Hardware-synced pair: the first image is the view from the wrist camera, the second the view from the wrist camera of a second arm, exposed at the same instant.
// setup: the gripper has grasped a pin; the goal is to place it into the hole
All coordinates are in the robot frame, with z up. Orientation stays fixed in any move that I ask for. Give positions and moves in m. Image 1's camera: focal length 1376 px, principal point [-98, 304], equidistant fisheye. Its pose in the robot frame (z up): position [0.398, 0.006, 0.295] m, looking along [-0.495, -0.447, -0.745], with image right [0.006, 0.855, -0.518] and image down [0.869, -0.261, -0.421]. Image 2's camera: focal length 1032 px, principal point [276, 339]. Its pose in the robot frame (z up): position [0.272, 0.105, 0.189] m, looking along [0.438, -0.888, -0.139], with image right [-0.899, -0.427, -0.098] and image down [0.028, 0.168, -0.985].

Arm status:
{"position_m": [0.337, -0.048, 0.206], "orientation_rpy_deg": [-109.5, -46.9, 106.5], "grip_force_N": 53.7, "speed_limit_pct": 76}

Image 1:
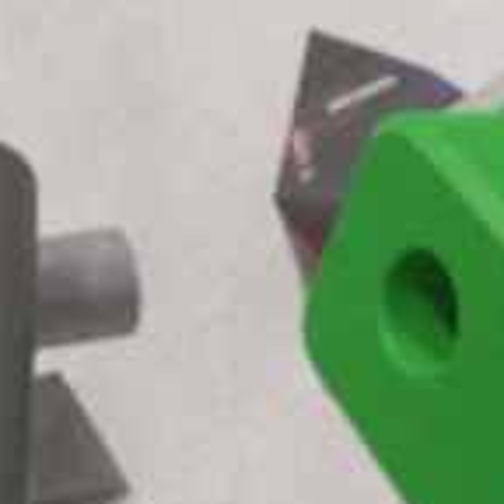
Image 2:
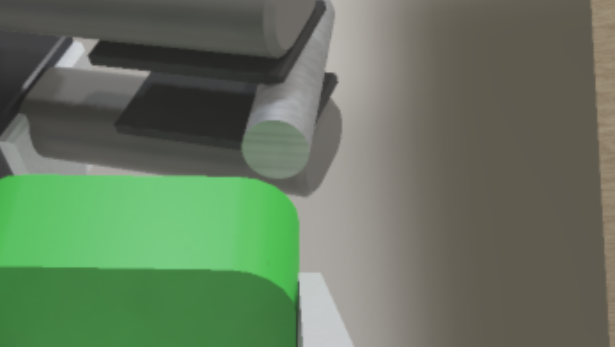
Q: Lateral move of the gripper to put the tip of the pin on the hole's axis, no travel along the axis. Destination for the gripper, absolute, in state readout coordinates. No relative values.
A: [0.346, -0.041, 0.210]
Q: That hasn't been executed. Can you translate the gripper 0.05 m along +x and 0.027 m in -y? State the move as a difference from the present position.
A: [0.050, -0.027, 0.000]
